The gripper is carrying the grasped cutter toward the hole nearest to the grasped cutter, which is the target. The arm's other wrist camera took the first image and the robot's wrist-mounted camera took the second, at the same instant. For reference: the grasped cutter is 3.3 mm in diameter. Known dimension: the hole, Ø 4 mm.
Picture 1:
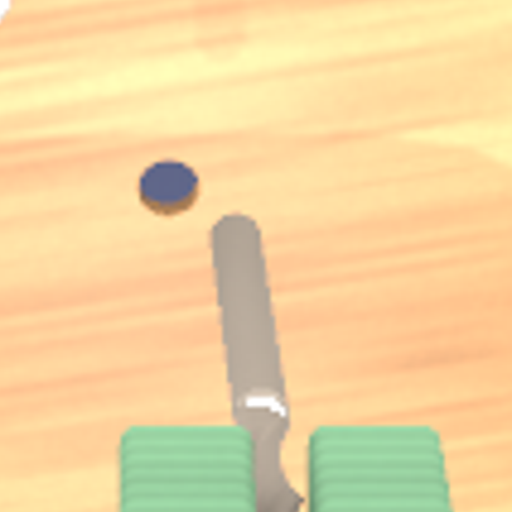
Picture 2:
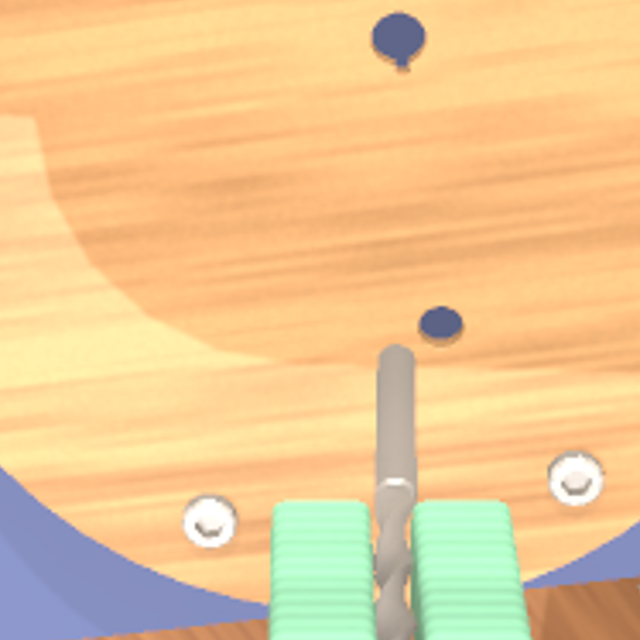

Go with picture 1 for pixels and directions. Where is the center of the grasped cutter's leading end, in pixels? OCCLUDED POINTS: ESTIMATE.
(234, 233)
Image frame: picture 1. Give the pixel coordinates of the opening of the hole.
(168, 188)
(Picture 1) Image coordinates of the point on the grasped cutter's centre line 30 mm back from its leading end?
(270, 479)
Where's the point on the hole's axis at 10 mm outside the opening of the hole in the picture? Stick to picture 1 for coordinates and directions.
(175, 257)
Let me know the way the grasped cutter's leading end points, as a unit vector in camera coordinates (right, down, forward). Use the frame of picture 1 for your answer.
[-0.04, -0.40, 0.92]
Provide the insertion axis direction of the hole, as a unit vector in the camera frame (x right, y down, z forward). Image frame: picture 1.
[-0.04, -0.40, 0.92]
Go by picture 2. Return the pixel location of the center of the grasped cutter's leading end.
(396, 359)
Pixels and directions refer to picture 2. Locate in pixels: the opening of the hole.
(441, 327)
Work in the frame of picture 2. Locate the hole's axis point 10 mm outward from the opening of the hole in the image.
(443, 380)
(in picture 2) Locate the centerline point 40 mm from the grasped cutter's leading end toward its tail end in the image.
(395, 622)
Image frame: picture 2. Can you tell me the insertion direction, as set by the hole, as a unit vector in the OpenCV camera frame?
[0.04, -0.40, 0.92]
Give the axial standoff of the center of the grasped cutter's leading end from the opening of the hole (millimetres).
6.6 mm
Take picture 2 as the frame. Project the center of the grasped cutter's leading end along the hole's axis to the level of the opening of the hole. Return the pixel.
(396, 325)
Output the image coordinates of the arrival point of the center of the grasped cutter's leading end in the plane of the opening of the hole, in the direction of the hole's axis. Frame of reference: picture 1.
(228, 188)
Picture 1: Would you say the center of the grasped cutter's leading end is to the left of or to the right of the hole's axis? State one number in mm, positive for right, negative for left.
3.9
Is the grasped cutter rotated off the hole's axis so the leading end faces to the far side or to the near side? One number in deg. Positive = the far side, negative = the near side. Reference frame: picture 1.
0
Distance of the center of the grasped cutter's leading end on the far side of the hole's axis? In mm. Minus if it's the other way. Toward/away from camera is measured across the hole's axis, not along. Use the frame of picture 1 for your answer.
0.6
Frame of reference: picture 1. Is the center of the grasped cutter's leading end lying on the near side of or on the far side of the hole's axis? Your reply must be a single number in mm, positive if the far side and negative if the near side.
0.6
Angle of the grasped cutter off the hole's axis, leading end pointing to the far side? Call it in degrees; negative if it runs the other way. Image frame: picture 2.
0
